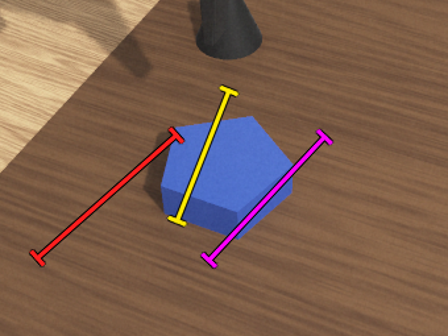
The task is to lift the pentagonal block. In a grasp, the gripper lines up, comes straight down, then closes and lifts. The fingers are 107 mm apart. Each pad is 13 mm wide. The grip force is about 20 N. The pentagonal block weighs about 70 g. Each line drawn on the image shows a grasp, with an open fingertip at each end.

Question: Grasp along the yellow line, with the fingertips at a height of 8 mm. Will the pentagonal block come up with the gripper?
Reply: Yes.
